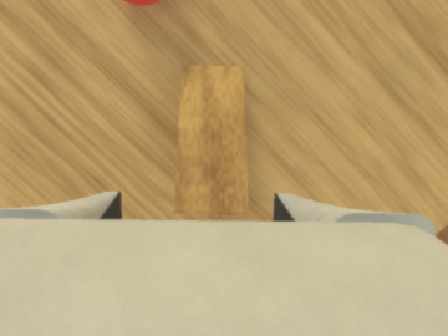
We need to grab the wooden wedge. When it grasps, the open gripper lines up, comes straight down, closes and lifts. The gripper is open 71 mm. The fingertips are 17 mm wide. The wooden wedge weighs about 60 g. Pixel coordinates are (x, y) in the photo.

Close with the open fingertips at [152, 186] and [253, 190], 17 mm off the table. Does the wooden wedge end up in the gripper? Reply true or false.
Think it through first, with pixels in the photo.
Way in: clear.
The fingers overlap it by 32 mm from their tips.
Width at the pads: 43 mm
Once gripped, the pads press on it head-on.
Weight: about 60 g
Center of mass: [210, 148], 28 mm horizontally from the middle of where it's gripped
The pads can hold that.
Answer: true
